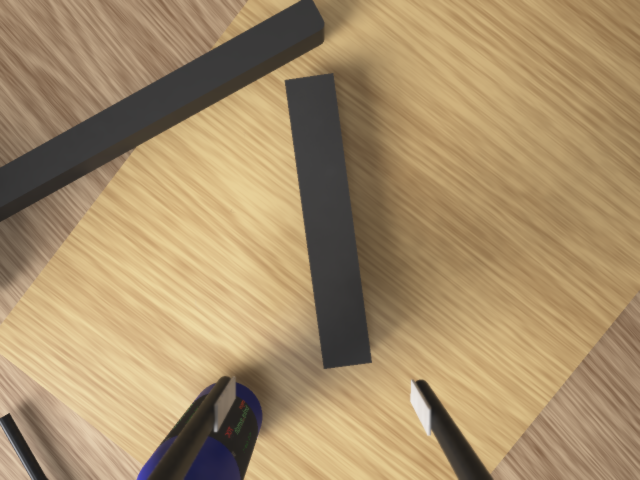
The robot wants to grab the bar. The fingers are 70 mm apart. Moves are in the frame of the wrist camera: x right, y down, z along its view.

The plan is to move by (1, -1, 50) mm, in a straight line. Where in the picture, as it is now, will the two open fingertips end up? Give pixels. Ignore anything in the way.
(257, 348) and (389, 350)

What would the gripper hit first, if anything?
Nothing
